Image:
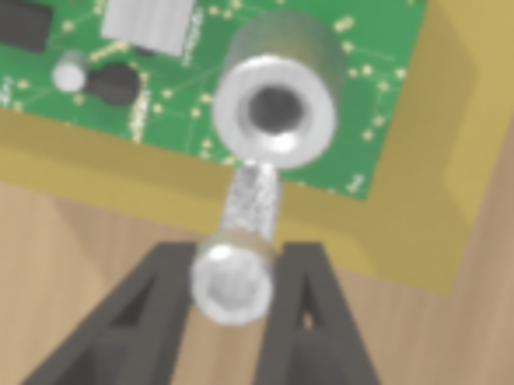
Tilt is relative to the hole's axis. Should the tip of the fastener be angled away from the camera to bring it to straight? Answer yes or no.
no
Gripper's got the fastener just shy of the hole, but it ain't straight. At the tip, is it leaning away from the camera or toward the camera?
Away
